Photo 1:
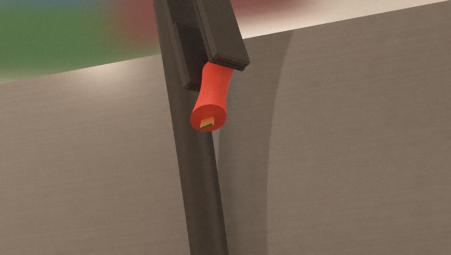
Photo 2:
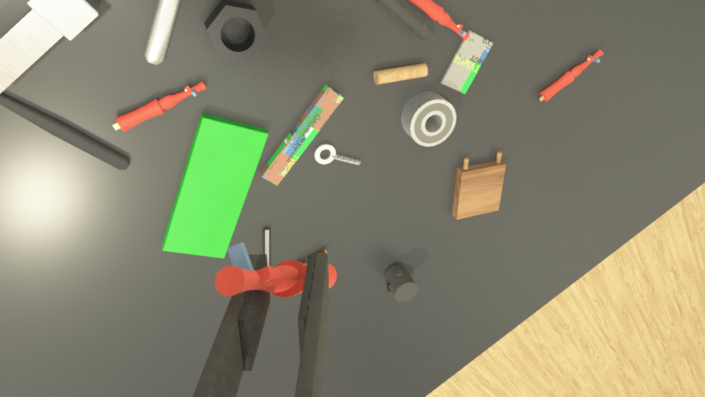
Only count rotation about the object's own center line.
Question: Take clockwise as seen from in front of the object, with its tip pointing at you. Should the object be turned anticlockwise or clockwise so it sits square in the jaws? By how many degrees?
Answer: Anticlockwise, 23°

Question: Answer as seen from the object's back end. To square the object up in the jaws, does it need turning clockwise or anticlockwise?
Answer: Clockwise
